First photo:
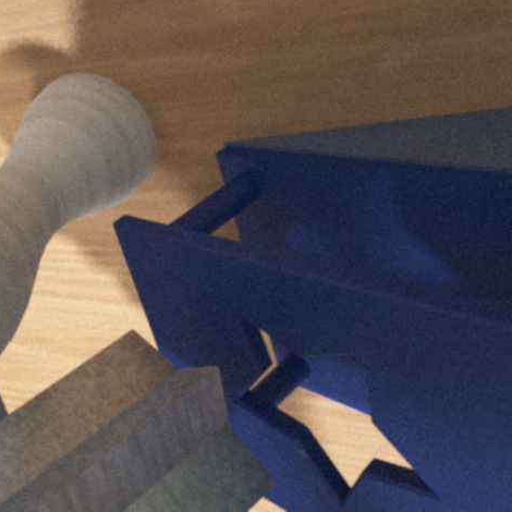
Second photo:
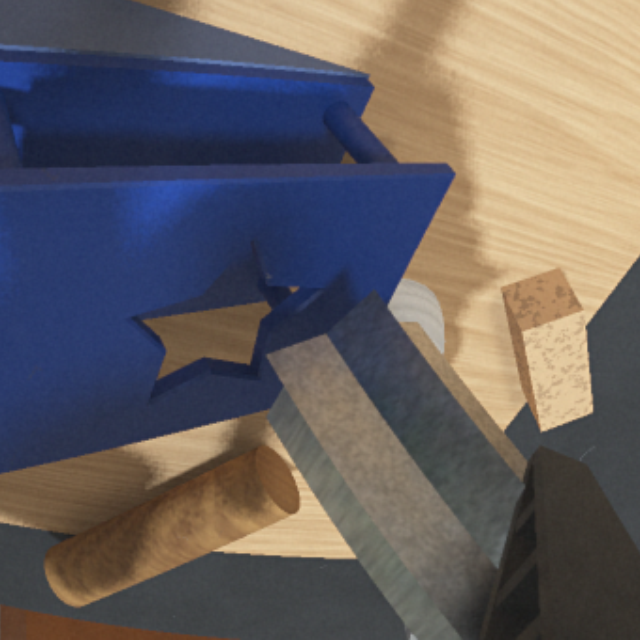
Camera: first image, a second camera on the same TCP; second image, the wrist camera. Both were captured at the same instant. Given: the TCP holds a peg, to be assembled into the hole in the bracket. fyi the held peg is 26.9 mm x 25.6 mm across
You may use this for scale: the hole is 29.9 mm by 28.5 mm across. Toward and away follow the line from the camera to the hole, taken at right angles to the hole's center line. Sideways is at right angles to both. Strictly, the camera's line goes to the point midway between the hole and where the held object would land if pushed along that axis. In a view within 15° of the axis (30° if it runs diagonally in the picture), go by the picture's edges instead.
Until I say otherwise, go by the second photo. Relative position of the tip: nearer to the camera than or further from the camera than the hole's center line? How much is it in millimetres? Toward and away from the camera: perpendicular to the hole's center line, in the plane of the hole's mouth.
further, 8.3 mm
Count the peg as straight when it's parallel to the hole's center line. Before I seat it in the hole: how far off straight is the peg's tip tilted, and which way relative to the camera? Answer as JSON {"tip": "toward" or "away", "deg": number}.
{"tip": "toward", "deg": 3}
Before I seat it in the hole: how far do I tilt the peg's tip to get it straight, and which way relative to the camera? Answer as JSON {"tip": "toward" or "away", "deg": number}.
{"tip": "away", "deg": 3}
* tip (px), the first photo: (192,415)
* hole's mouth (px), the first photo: (314,414)
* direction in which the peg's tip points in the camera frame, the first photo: [0.77, -0.42, 0.48]
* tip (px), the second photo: (336,357)
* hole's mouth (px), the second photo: (225,330)
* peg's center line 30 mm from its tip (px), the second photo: (462,531)
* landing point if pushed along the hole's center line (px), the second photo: (306,315)
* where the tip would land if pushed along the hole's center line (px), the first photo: (233,378)
